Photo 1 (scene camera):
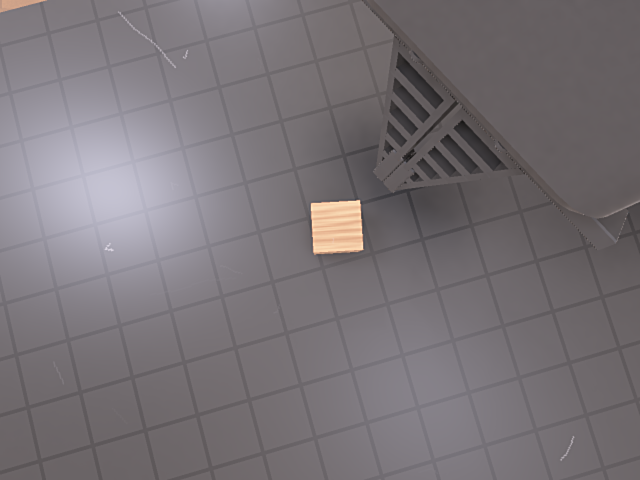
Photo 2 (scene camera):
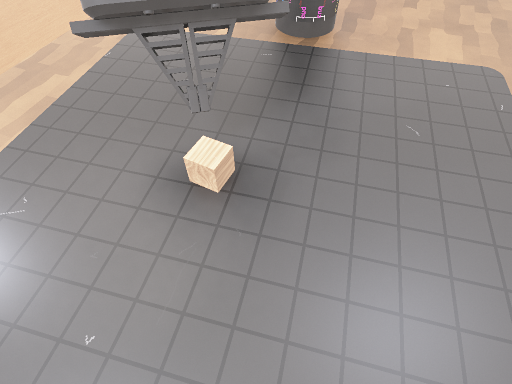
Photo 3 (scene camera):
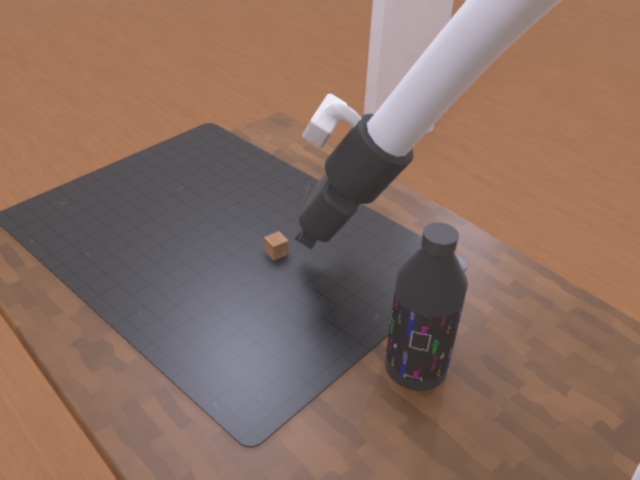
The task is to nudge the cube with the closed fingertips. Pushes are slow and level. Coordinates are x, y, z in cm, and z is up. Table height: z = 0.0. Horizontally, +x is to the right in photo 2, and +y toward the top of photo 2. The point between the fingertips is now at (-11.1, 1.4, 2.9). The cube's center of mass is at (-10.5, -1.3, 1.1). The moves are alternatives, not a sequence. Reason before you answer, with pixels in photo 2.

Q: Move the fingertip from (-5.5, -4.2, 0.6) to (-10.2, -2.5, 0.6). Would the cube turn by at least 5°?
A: Center of mass: (210, 164)
Path: (294, 206) to (214, 183)
Looking along the push, its line passes 1.0 cm left of the center of mass.
Pushing on the left turns it clockwise.
Answer: Yes.

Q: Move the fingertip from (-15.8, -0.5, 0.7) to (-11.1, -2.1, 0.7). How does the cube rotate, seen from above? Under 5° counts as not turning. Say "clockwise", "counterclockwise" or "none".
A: Center of mass: (210, 164)
Path: (130, 158) to (200, 177)
Looking along the push, its line passes 0.9 cm right of the center of mass.
Pushing on the right turns it counterclockwise.
Answer: counterclockwise

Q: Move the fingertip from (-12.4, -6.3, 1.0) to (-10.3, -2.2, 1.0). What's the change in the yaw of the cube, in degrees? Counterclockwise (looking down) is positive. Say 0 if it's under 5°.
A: Center of mass: (210, 164)
Path: (166, 235) to (212, 176)
Looking along the push, its line passes 0.6 cm right of the center of mass.
Pushing on the right turns it counterclockwise.
Answer: 39

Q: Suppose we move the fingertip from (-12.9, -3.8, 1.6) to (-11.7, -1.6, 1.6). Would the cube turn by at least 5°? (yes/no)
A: Center of mass: (210, 164)
Path: (163, 190) to (189, 161)
Looking along the push, its line passes 1.0 cm left of the center of mass.
Pushing on the left turns it clockwise.
Answer: yes

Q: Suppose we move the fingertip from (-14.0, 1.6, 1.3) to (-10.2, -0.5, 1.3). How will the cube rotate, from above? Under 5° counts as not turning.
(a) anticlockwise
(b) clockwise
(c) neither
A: Center of mass: (210, 164)
Path: (162, 129) to (216, 151)
Looking along the push, its line passes 0.9 cm left of the center of mass.
Pushing on the left turns it clockwise.
Answer: b
